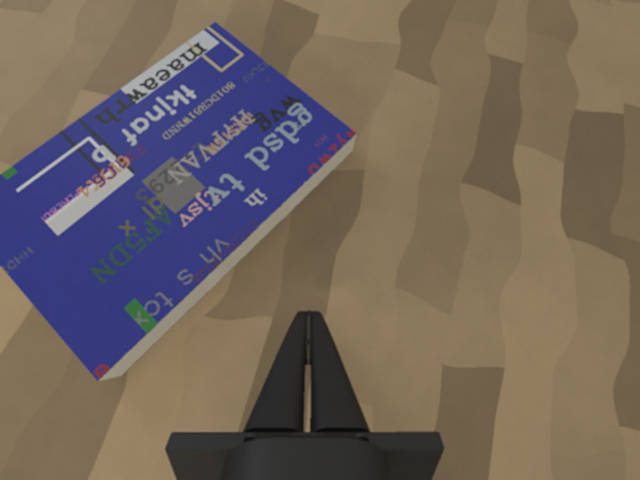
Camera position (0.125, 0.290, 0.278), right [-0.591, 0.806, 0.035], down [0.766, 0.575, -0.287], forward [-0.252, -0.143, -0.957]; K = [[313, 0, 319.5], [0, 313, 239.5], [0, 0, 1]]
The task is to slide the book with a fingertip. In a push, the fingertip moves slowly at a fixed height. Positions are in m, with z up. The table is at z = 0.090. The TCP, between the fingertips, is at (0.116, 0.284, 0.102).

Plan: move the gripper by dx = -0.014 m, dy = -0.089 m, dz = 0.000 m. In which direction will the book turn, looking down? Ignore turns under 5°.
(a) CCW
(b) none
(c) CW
b

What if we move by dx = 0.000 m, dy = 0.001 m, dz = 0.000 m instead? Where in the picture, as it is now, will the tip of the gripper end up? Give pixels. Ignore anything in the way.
(309, 313)
